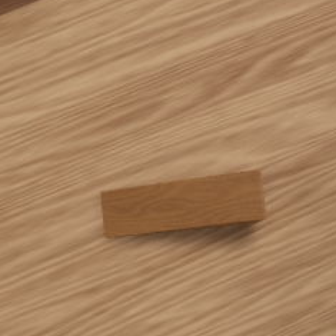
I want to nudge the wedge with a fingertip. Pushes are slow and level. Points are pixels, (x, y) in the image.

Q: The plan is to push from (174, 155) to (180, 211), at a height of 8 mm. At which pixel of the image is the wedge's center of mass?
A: (201, 203)

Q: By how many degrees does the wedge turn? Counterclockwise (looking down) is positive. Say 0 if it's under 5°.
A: 34
